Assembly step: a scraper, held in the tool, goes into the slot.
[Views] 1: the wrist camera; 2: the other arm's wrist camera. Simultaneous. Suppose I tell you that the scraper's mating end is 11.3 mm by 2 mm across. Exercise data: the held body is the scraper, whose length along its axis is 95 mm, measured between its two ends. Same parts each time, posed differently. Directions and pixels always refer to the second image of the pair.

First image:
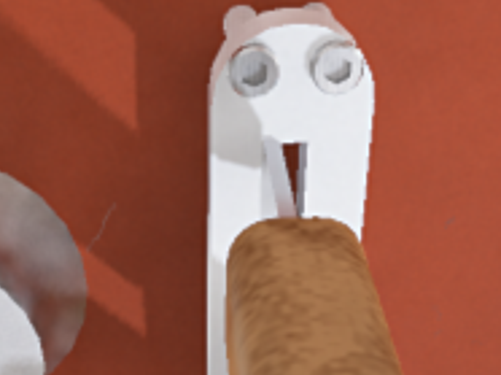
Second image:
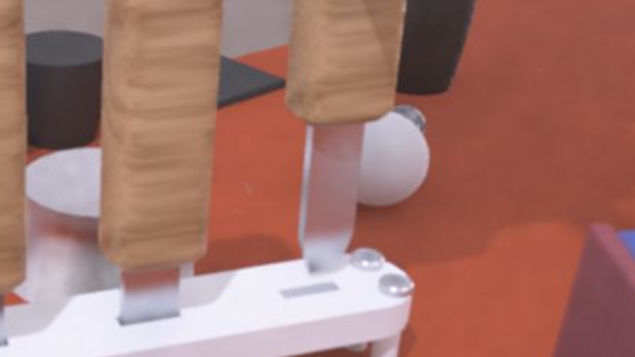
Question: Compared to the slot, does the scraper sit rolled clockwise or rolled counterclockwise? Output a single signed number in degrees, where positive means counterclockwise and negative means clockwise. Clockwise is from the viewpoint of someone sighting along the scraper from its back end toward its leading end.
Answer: 0
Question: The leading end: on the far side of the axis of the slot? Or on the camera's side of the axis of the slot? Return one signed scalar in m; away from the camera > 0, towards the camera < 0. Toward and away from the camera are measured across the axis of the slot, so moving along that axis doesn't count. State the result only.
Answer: 0.006
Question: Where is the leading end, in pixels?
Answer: [322, 269]

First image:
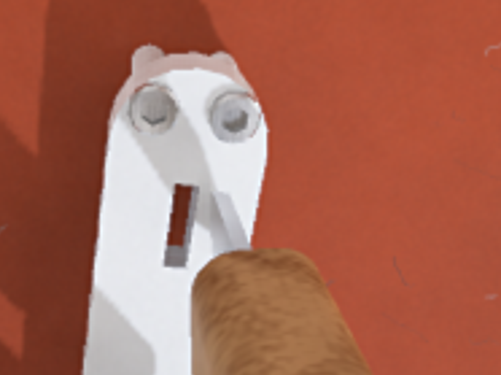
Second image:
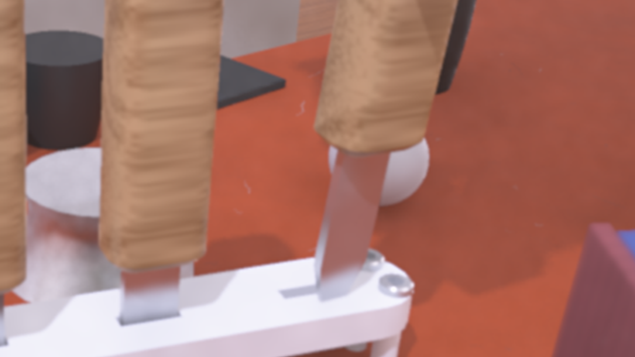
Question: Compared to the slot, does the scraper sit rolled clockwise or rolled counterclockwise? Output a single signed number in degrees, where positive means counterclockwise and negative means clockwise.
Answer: 9
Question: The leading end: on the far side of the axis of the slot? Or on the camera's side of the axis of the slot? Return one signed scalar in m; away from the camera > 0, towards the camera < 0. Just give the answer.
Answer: -0.002
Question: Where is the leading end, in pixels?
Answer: [332, 297]

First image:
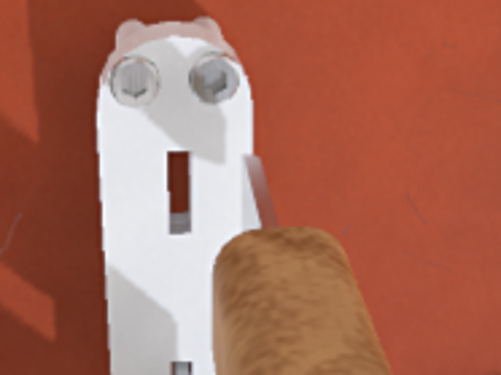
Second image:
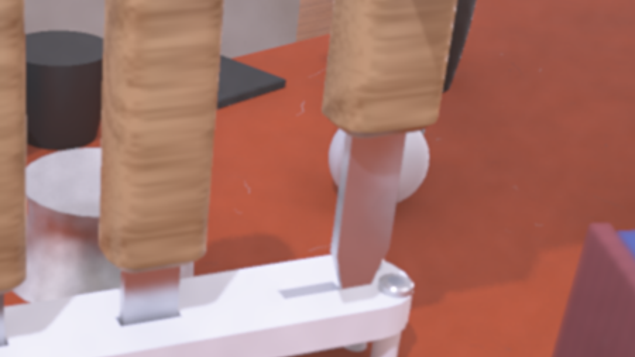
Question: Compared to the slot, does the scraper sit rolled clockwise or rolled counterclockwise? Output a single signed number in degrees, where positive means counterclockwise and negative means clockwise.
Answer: 0
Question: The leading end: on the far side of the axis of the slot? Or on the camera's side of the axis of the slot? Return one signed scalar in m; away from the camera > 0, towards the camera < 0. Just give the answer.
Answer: -0.005
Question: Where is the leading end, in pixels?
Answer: [355, 285]

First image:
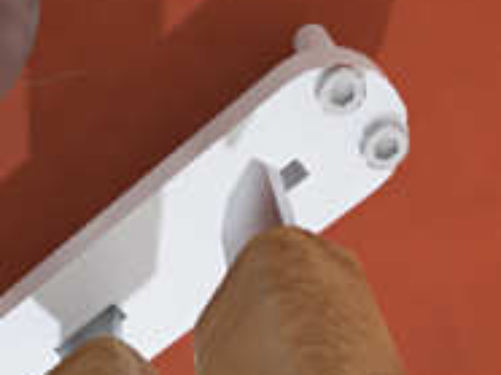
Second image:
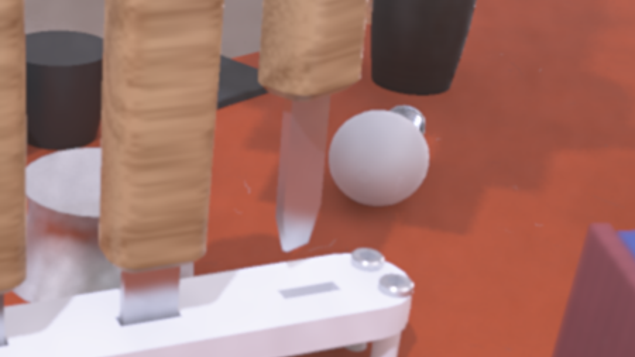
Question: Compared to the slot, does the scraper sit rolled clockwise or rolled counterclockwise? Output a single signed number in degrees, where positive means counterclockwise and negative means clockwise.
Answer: 21
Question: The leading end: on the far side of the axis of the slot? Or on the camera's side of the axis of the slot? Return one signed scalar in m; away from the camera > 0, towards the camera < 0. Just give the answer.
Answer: 0.006
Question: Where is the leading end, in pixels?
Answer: [295, 246]

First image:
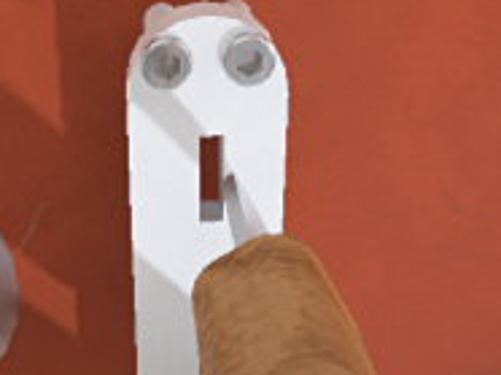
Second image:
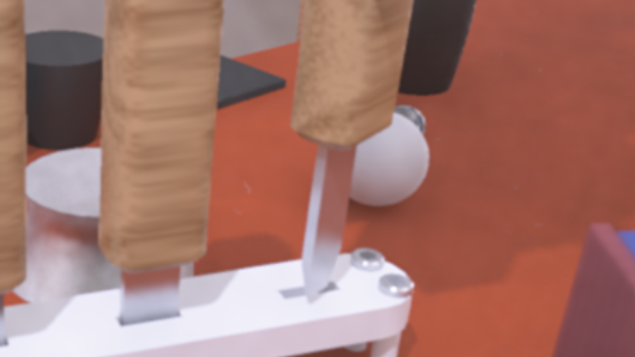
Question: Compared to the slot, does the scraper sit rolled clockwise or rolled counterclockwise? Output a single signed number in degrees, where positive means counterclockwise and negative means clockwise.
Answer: 30
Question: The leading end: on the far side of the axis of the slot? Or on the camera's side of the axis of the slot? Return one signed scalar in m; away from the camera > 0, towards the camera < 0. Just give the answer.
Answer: -0.004
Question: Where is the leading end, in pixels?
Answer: [316, 291]

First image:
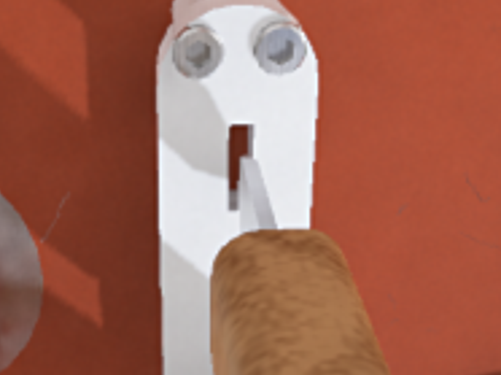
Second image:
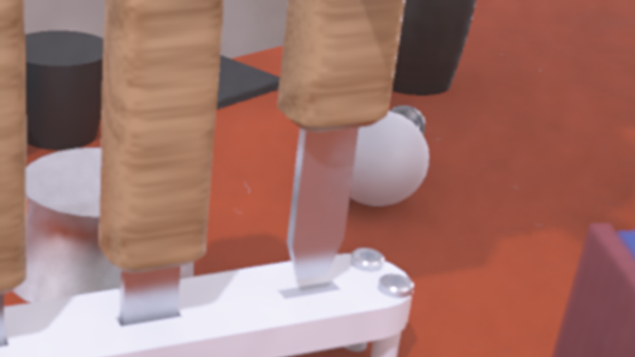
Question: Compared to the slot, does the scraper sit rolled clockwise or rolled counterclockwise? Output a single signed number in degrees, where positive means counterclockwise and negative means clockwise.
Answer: 0
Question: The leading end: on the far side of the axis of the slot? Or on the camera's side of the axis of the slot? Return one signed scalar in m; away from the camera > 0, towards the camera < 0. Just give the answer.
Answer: 0.000
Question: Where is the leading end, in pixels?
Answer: [311, 275]
